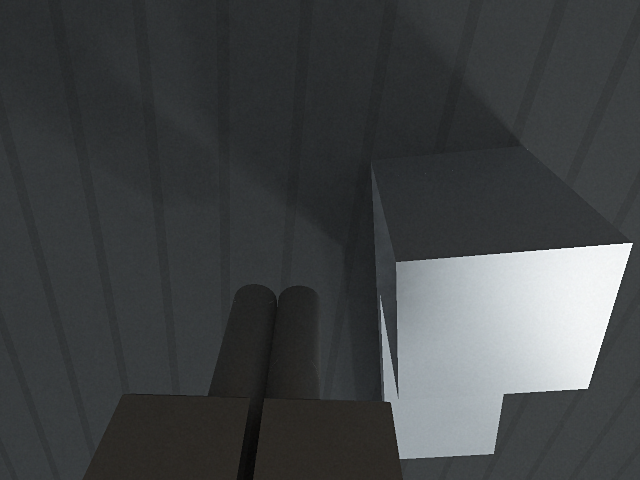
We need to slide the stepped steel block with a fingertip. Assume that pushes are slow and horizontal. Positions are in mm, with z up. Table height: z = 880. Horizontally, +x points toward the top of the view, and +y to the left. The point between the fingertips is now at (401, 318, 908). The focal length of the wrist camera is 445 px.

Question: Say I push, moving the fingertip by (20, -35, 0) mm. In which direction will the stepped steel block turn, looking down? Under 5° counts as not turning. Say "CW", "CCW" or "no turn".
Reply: CW
